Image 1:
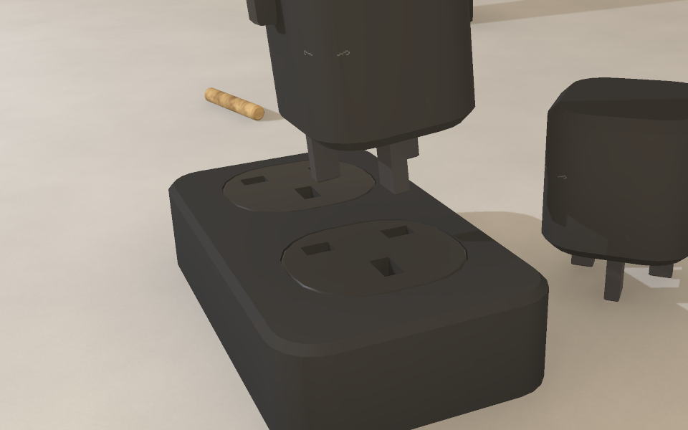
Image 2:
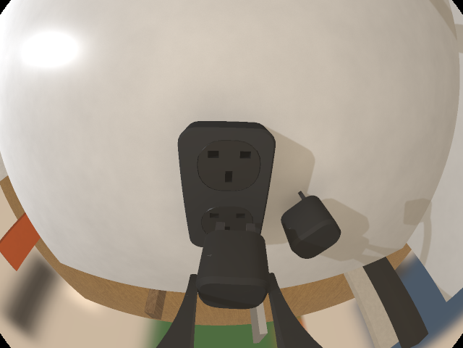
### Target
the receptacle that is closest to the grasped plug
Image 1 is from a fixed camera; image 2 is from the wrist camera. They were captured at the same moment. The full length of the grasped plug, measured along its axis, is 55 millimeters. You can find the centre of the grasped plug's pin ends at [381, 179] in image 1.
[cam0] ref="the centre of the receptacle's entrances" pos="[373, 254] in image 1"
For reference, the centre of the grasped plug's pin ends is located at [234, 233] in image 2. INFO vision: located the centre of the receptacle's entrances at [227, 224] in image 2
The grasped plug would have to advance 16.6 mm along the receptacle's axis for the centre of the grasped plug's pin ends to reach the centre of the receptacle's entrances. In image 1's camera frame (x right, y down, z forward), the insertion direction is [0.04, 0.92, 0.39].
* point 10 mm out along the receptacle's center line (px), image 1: [372, 216]
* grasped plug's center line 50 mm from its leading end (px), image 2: [232, 291]
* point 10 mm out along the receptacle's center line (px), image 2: [227, 232]
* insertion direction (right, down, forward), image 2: [-0.04, -0.46, 0.89]
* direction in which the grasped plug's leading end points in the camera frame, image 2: [0.04, -0.45, 0.89]
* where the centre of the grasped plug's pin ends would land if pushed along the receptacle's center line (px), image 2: [233, 218]
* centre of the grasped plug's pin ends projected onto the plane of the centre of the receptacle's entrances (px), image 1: [383, 240]

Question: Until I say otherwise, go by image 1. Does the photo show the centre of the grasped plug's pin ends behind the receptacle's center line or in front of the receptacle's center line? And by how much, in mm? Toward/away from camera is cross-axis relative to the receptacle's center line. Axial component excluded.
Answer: behind, 7.7 mm

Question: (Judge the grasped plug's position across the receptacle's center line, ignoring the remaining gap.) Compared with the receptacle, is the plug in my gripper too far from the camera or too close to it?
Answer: It's too far from the camera.

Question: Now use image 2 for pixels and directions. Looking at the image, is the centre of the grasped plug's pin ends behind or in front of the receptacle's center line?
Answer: in front

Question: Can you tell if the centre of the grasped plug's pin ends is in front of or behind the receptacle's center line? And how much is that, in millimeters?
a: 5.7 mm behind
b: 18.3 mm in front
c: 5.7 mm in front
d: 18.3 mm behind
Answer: c
